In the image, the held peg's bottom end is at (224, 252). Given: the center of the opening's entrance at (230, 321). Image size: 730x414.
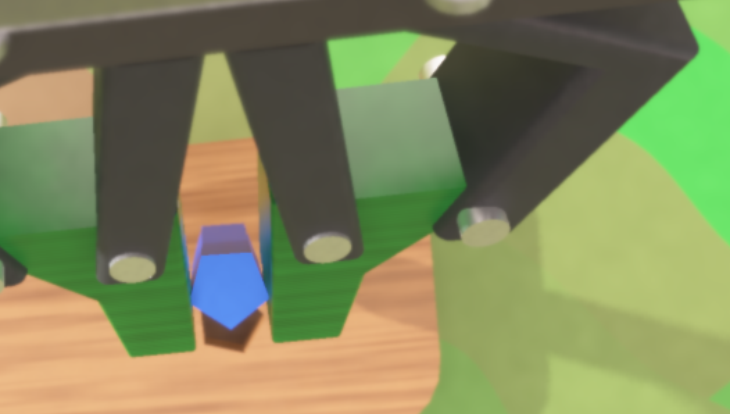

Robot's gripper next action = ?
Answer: Tilt the held peg's rear end 5° toward the top of the picture, pivoting on its tip. Twist it 20° anticlockwise, as seen from its rear end. Shift the held peg 1.2 mm to the right and 11.2 mm toward the bottom of the picture. Then push it straight in.
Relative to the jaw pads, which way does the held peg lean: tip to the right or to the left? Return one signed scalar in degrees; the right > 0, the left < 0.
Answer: 1
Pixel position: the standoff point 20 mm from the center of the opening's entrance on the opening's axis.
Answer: (234, 340)
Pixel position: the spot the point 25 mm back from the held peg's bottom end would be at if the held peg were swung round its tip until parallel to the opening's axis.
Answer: (228, 265)
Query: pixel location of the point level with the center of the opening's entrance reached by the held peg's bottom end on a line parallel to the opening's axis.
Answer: (223, 247)
